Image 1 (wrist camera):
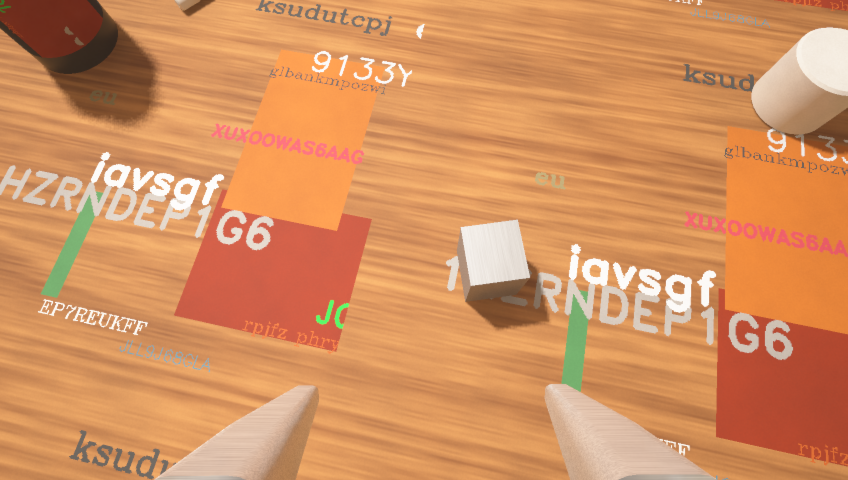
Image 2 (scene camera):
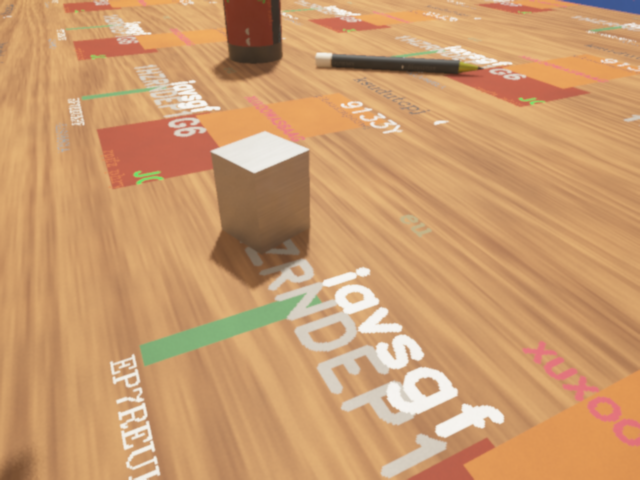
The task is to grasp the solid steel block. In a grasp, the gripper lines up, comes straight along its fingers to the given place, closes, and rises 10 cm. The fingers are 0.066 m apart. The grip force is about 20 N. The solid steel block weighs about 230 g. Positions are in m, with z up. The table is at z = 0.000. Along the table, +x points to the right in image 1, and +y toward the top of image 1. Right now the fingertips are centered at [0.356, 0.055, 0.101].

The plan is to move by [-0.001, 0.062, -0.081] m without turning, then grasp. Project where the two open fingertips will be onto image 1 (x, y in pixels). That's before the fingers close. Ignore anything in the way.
[363, 265] and [496, 264]

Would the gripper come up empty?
Yes

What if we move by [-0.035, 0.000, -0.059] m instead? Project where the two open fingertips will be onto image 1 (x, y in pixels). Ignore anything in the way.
[265, 395] and [425, 394]

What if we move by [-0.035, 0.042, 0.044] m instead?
[139, 204] and [422, 201]

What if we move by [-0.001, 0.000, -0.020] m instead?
[330, 394] and [529, 393]

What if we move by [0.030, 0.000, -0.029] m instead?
[423, 395] and [612, 394]
